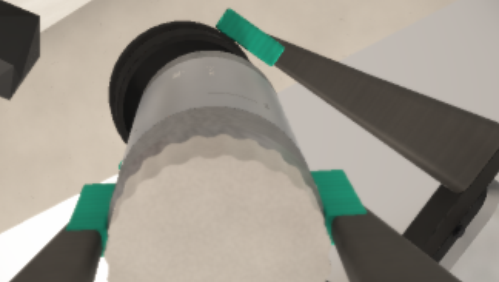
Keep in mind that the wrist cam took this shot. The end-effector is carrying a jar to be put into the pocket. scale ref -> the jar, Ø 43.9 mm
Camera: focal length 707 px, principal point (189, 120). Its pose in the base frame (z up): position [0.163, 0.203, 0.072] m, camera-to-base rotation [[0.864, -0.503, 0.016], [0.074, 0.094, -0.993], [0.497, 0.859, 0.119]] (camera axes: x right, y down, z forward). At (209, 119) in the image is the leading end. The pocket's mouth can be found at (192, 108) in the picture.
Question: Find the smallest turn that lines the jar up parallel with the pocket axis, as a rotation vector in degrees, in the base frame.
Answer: [3, 2, -9]
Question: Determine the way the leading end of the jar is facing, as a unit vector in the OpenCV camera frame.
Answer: [0.01, -0.29, 0.96]
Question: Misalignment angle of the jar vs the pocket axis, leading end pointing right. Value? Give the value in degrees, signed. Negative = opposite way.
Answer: +10
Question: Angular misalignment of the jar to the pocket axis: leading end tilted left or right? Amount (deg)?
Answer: 10° right
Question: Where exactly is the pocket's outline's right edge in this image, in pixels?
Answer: (259, 105)
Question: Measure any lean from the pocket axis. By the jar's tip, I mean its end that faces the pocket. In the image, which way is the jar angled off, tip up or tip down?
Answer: Tip up
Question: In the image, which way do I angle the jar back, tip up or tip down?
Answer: Tip down
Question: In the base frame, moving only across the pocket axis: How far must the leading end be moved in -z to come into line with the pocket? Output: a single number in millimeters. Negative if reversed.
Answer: +0.2
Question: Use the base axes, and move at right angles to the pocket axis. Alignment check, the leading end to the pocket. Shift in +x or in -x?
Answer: -x
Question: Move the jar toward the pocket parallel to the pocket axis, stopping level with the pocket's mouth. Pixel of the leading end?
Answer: (198, 105)
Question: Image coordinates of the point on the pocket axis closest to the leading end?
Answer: (202, 122)
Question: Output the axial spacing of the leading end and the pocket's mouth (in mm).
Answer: 18.5
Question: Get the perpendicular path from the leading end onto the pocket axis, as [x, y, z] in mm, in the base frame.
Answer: [-2.3, 0.0, -0.2]
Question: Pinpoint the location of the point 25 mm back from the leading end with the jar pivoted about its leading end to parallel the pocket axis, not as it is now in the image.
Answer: (226, 142)
